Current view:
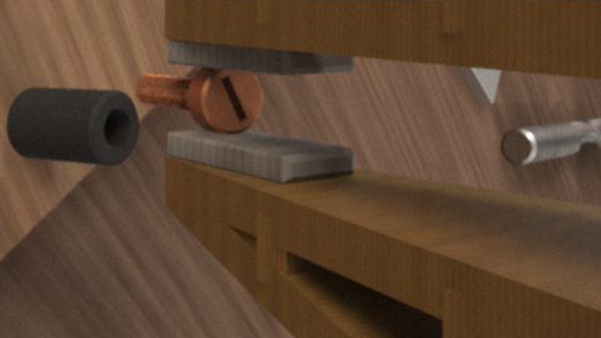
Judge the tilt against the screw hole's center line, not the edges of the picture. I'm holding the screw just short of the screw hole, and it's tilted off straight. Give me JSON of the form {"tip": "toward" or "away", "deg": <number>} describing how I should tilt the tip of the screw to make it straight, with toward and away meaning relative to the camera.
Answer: {"tip": "toward", "deg": 26}
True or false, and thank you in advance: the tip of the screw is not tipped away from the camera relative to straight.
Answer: False
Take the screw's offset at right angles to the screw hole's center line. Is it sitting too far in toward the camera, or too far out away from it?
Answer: Too far out away from it
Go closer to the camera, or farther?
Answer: Closer.
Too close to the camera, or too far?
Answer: Too far.
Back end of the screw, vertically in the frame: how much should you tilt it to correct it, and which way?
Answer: 3°, up
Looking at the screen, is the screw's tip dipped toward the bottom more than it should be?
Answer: No
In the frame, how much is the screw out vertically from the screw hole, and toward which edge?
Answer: 3.8 mm, toward the top edge
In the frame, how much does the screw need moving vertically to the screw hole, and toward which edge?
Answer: 3.8 mm, toward the bottom edge
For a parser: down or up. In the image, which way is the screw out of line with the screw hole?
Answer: up
